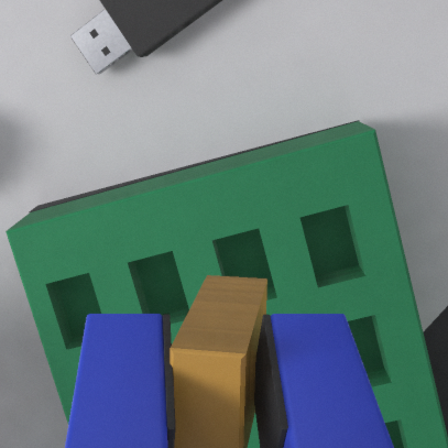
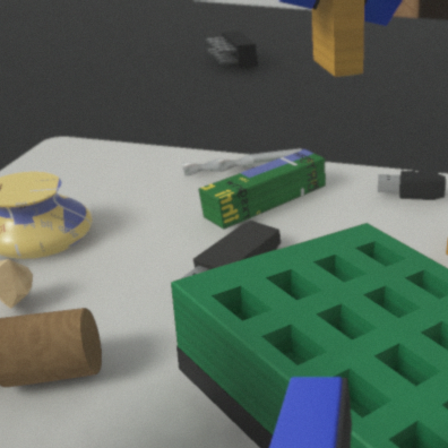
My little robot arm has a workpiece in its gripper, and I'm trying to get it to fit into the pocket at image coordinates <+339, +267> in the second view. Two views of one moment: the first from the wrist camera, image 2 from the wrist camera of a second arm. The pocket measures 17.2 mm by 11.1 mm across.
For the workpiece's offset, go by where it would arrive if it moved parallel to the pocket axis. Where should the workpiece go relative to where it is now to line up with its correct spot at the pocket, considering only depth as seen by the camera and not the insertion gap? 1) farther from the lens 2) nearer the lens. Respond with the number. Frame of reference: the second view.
2
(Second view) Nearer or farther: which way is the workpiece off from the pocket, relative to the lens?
Farther
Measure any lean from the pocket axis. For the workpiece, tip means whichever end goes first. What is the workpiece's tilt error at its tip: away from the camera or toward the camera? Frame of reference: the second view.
The tip is off by 6.3° away from the camera.
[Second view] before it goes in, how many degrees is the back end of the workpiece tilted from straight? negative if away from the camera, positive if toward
+6.3°
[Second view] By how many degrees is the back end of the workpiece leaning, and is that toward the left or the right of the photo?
4.8°, toward the left.
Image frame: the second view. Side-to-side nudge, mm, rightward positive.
5.7 mm
